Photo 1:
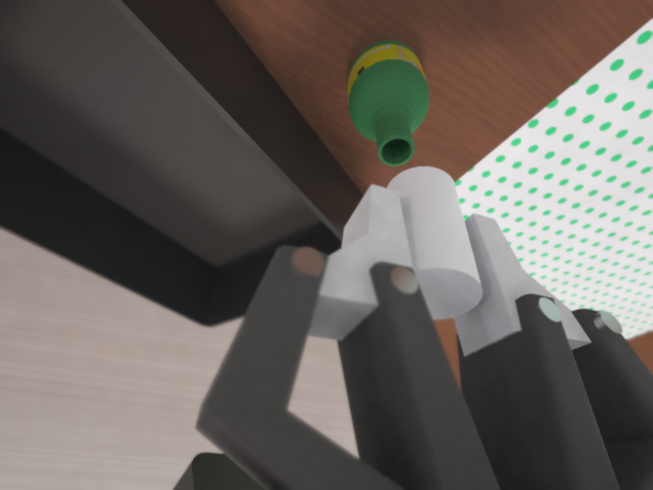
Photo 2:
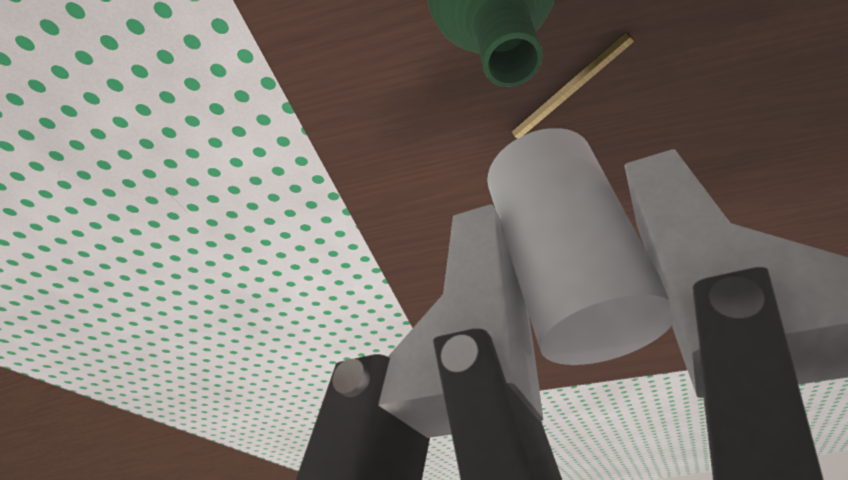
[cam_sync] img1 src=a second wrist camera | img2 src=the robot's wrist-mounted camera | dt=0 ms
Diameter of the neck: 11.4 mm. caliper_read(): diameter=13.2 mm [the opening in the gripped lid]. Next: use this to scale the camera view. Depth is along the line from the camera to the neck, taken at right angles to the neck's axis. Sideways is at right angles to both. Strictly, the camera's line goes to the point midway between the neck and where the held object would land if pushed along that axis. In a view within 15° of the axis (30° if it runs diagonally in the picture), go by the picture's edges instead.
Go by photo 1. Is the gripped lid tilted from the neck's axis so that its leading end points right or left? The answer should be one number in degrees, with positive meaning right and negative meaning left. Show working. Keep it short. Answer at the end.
Leading end at [419, 194]
30 mm back along its center line: [432, 292]
If it were straight, that would be at [441, 297]
The difference has a component of 8.2 px left
At about 5.38 px/mm, that's 8.2 / 5.38 = 1.5 mm
Its tail end leans asin(1.5 / 30) = 3° that way, so its leading end points right
Answer: 3
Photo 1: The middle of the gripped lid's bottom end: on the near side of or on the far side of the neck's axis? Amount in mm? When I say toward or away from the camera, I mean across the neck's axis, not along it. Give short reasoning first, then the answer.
Photo 1: leading end at [419, 194], neck at [396, 151]
Photo 2: leading end at [538, 169], neck at [513, 61]
Let g be the gap along the axis, d the offset away from photo 1's camera, and s the offset to the right in photo 1
s ≈ 4.0 mm
In photo 1 it looks 11.7 mm out along the axis: 0.59 g + 0.81 d - 0.03 s = 11.7
In photo 2 it looks 17.7 mm out along the axis: 0.56 g - 0.62 d + 0.56 s = 17.7
Solving: g = 24.2 mm, d = -3.1 mm
Answer: 3.1 mm to the near side
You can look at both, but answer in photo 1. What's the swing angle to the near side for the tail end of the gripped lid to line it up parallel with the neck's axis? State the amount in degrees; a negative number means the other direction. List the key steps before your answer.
Leading end at [419, 194]
30 mm back along its center line: [432, 292]
If it were straight, that would be at [441, 297]
The difference has a component of 5.8 px to the near side
At about 2.58 px/mm, that's 5.8 / 2.58 = 2.2 mm
Its tail end leans asin(2.2 / 30) = 4° that way, so its leading end points to the far side
Answer: -4
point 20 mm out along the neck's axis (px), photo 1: [403, 194]
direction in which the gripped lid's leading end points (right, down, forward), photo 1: [0.11, -0.72, 0.68]
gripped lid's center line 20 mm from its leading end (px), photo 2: [578, 265]
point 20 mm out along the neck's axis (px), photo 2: [532, 129]
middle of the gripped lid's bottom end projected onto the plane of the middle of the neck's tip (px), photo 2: [514, 84]
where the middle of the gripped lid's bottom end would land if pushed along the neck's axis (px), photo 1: [407, 140]
